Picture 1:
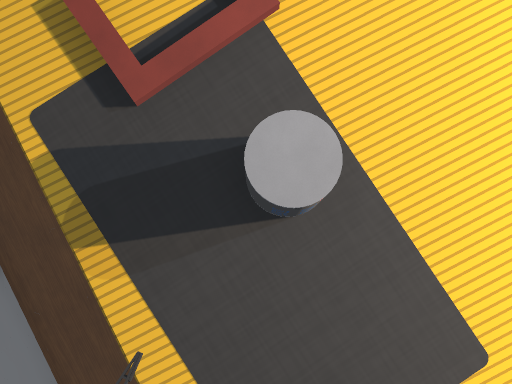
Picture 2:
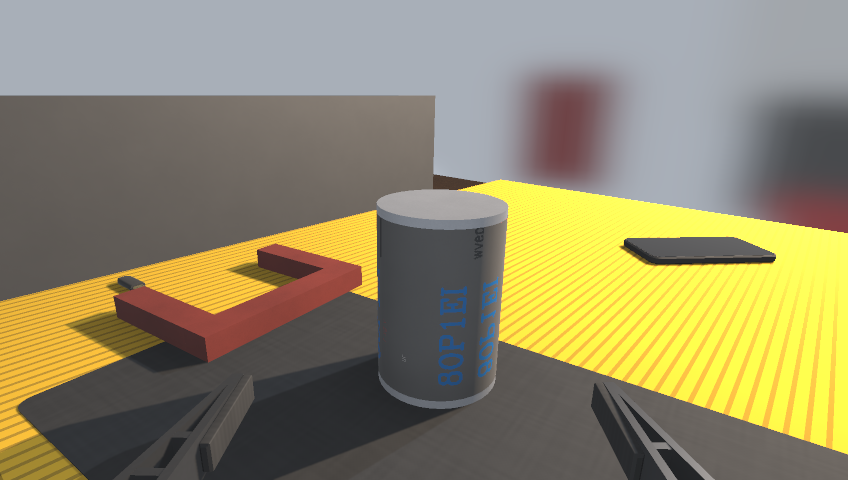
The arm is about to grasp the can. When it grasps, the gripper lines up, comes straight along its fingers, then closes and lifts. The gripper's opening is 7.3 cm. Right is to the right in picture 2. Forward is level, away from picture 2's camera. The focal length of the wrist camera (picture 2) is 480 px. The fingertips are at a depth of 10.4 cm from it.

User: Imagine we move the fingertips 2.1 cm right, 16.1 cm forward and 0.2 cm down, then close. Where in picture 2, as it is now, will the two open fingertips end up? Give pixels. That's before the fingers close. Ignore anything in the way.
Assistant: (394, 211) and (530, 214)

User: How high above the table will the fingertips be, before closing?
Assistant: 10.8 cm

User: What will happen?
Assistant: A finger hits the can on the way in.
